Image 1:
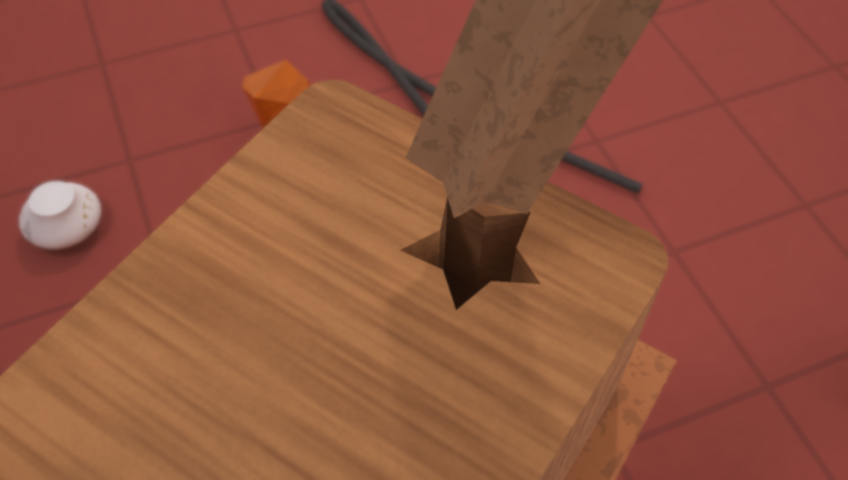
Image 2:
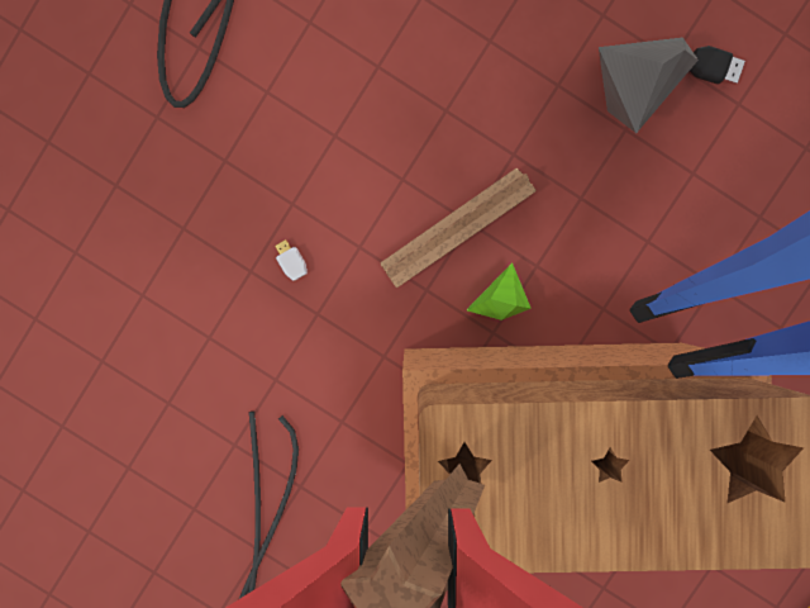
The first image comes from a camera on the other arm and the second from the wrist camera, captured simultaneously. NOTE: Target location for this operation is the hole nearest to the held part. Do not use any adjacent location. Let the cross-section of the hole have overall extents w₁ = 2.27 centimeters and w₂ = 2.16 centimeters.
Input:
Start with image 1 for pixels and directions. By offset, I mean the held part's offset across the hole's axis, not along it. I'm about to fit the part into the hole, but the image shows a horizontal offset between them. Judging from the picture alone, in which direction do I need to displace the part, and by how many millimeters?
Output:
Right, 1.8 mm.
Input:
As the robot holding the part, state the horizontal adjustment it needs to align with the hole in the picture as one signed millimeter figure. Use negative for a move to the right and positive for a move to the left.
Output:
-1.8 mm
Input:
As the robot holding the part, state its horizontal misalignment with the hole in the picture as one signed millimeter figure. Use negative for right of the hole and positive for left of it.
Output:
+1.8 mm
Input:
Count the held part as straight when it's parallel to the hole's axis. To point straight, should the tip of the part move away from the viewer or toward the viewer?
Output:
away
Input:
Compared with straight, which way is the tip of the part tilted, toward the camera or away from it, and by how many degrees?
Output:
Toward the camera, 6°
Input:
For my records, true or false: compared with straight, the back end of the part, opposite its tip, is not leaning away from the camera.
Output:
False
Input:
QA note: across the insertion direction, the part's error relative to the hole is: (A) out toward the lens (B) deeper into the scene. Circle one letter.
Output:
B
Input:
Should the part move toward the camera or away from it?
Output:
toward
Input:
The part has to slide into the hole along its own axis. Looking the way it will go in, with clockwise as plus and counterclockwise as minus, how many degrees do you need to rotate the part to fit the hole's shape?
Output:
-2°
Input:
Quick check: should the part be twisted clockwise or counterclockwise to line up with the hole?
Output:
counterclockwise
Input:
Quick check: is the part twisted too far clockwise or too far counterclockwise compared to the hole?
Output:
clockwise
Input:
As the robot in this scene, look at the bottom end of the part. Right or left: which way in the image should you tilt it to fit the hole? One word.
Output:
right
